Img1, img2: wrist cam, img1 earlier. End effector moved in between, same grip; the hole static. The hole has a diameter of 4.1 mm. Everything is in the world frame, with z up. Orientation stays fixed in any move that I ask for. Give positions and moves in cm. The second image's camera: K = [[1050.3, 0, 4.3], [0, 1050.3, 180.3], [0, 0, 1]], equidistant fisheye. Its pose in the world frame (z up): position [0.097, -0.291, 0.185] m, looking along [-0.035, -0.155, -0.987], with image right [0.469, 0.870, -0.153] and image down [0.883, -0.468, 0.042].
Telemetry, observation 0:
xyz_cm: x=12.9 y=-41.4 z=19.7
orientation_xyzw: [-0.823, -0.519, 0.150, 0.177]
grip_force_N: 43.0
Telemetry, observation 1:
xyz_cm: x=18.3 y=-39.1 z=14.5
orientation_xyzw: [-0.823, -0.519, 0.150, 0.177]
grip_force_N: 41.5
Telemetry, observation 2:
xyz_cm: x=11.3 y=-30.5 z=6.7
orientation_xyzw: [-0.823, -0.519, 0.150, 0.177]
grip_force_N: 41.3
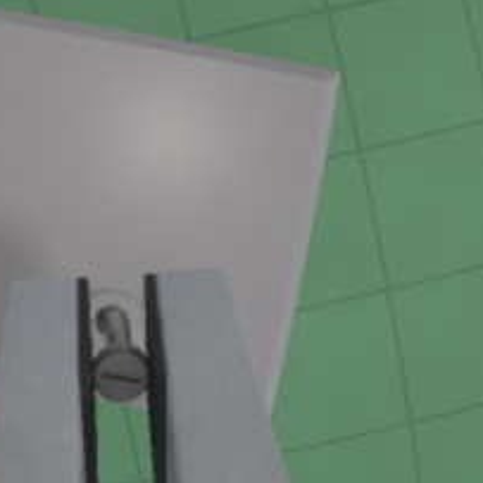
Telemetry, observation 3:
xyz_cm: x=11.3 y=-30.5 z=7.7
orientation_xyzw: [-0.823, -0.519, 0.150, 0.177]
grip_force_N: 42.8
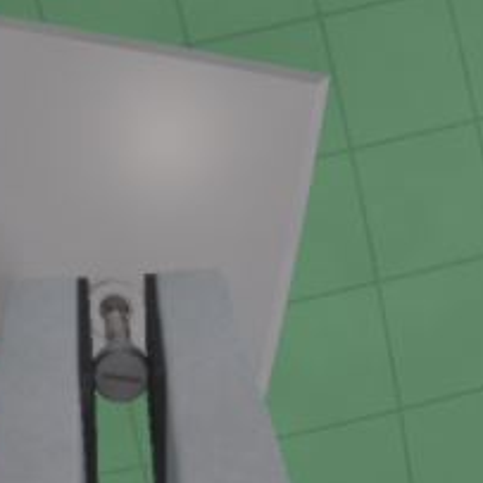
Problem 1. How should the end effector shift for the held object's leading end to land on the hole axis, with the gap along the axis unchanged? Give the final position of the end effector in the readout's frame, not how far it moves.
x=11.4 y=-30.7 z=7.7
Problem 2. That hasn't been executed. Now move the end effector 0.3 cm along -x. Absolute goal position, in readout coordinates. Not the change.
x=11.0 y=-30.5 z=7.7
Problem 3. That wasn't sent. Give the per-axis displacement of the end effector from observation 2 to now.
x=0.0 y=0.0 z=1.0
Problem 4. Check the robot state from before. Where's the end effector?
x=11.3 y=-30.5 z=7.7
